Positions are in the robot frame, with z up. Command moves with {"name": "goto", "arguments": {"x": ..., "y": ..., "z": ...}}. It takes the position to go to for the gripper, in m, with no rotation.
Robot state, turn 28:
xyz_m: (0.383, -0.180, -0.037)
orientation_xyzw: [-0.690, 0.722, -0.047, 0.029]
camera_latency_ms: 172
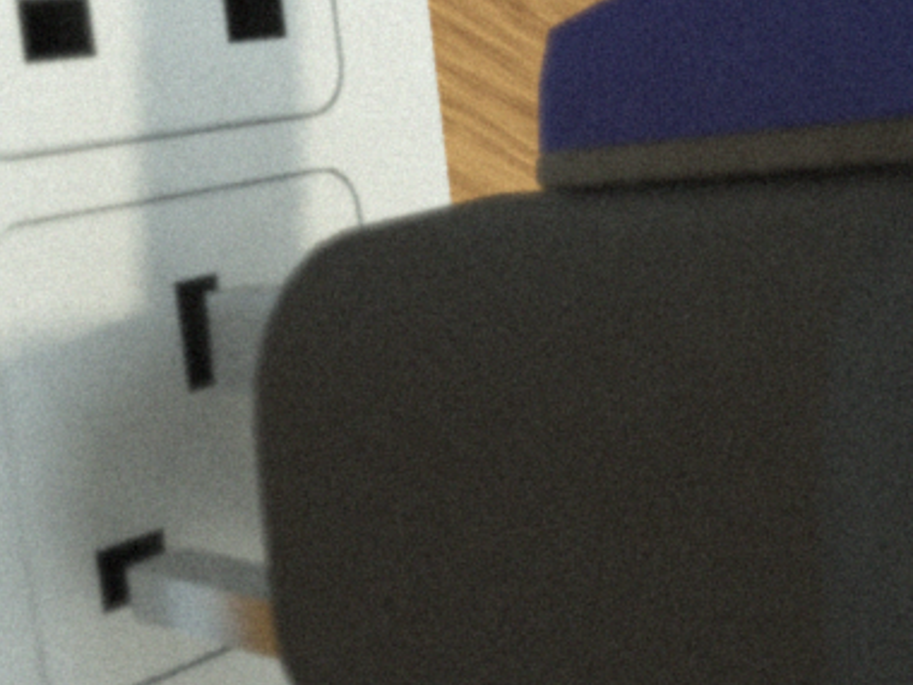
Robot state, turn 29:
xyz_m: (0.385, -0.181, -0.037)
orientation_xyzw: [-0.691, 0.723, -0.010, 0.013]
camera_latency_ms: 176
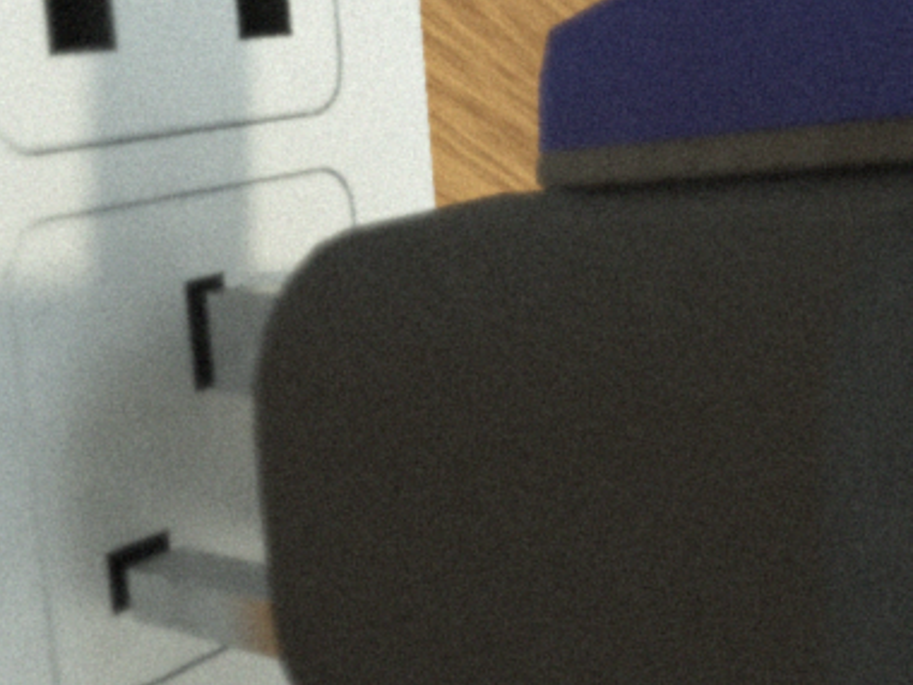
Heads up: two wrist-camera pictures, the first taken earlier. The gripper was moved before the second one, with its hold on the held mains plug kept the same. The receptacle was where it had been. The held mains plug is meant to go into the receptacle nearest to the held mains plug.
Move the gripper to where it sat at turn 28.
{"name": "goto", "arguments": {"x": 0.383, "y": -0.180, "z": -0.037}}

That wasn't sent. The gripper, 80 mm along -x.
{"name": "goto", "arguments": {"x": 0.305, "y": -0.181, "z": -0.037}}

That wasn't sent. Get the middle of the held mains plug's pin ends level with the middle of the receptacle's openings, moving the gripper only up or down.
{"name": "goto", "arguments": {"x": 0.385, "y": -0.181, "z": -0.038}}
